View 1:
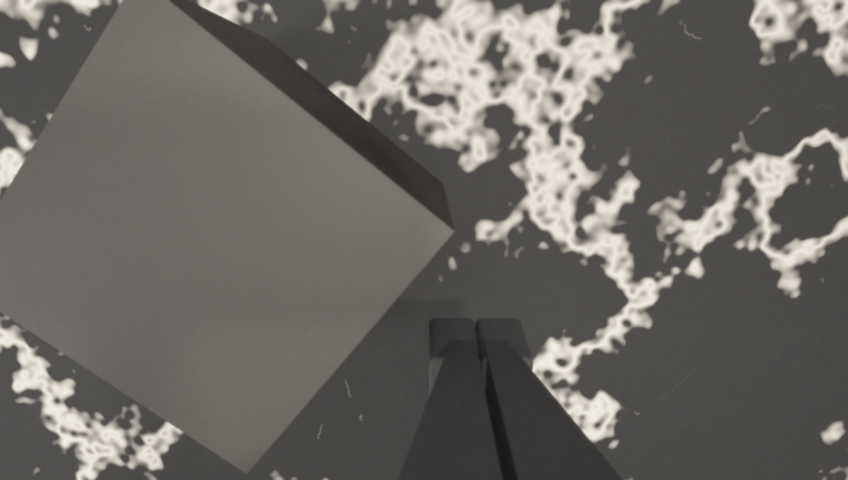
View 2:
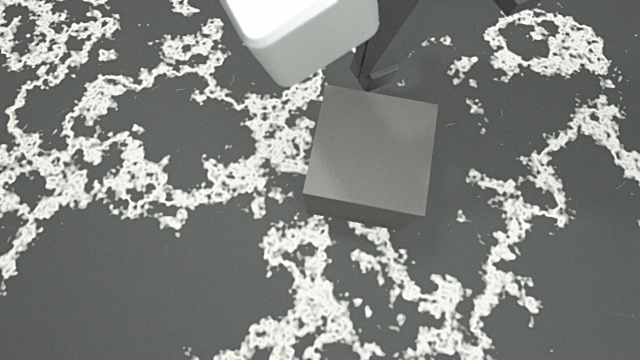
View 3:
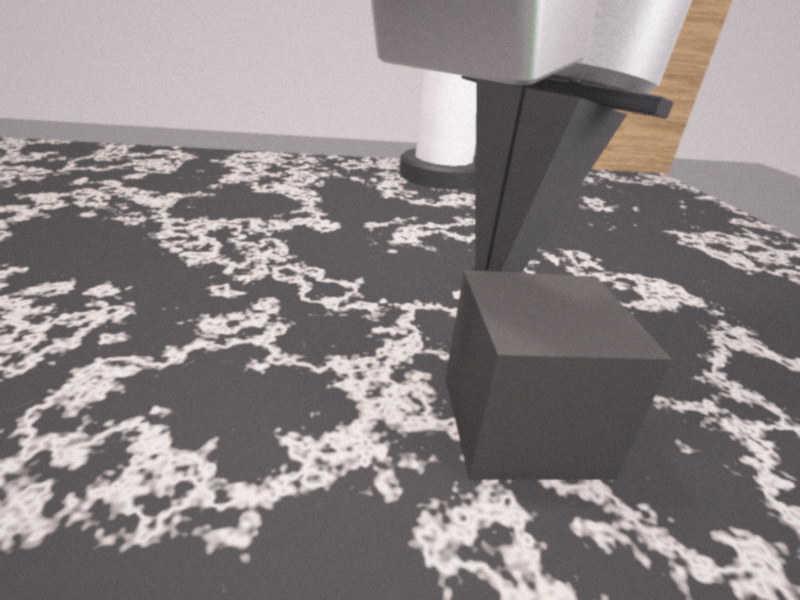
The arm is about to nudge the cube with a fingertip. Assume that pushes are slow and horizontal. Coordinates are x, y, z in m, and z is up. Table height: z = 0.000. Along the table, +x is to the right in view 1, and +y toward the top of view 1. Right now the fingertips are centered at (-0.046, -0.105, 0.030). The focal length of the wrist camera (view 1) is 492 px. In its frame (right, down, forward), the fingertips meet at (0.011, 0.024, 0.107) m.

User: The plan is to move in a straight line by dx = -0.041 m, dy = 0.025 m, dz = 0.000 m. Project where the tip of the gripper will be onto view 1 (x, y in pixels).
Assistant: (276, 243)

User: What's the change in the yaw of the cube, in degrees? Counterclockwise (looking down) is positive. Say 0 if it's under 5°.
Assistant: 0
